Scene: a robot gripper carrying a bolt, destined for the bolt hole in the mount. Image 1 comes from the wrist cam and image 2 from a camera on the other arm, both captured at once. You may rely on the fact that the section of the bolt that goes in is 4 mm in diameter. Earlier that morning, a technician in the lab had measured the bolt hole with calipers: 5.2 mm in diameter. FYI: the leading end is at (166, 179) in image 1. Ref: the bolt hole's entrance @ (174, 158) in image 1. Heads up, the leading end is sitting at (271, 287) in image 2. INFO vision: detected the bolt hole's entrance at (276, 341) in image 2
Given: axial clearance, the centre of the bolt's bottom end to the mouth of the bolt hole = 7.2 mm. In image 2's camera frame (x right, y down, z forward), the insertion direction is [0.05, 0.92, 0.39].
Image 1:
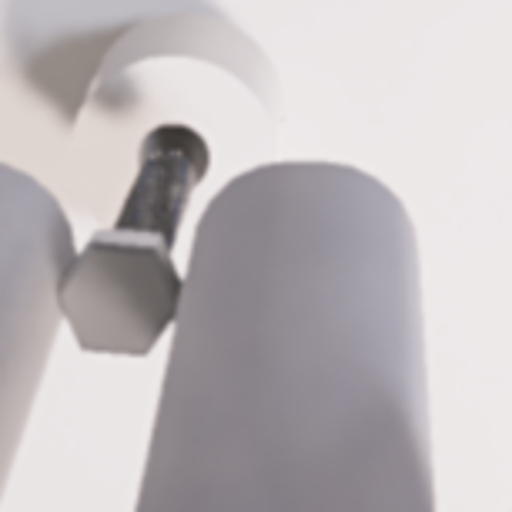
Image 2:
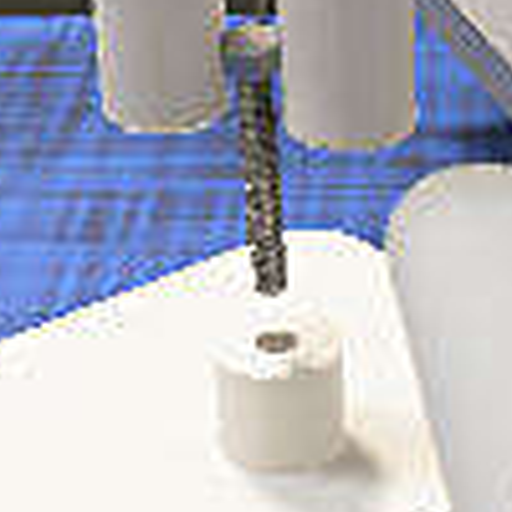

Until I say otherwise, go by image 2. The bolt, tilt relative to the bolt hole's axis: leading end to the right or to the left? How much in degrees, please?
right, 2°
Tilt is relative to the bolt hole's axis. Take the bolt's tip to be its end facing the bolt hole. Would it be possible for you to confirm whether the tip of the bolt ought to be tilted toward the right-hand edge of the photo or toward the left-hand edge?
It ought to be tilted toward the left-hand edge.
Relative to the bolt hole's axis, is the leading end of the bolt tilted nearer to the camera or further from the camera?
further
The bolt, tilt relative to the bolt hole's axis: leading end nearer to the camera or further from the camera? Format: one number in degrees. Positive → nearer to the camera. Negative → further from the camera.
-5
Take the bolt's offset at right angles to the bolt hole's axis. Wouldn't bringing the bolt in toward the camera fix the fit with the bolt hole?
No
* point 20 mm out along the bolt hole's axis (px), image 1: (148, 254)
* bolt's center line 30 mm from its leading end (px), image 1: (119, 297)
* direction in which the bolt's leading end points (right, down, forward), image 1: [0.00, -0.15, 0.99]
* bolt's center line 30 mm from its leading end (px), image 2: (251, 43)
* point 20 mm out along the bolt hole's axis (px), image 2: (269, 178)
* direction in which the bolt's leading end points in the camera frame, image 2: [0.08, 0.88, 0.47]
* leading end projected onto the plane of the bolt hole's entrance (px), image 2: (273, 344)
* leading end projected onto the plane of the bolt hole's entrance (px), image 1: (175, 147)
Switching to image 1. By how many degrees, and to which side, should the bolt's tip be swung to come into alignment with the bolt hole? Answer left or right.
2 degrees, left
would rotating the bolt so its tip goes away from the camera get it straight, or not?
no
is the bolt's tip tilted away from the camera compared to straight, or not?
yes
